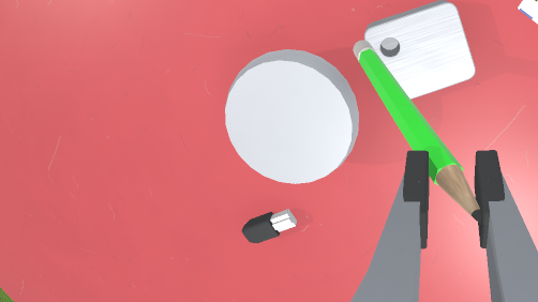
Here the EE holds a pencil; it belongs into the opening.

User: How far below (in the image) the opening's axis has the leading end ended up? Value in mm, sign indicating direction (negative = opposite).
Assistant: -1

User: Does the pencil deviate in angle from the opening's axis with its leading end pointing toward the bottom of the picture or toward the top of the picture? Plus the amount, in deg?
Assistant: Up, 10°

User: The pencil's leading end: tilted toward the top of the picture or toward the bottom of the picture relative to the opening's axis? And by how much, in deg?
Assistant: Up, 10°

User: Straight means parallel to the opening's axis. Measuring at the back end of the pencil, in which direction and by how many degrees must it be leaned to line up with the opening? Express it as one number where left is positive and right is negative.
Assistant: +16°

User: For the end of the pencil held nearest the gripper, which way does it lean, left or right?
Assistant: right

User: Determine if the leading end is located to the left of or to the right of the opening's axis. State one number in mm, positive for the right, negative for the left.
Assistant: -15

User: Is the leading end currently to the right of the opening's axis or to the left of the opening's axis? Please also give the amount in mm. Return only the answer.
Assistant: Left, 15 mm
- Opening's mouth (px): [389, 47]
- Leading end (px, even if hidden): [362, 48]
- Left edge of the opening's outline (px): [380, 47]
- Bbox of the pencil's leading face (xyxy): [354, 41, 369, 55]
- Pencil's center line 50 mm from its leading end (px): [387, 87]
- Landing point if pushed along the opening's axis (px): [362, 45]
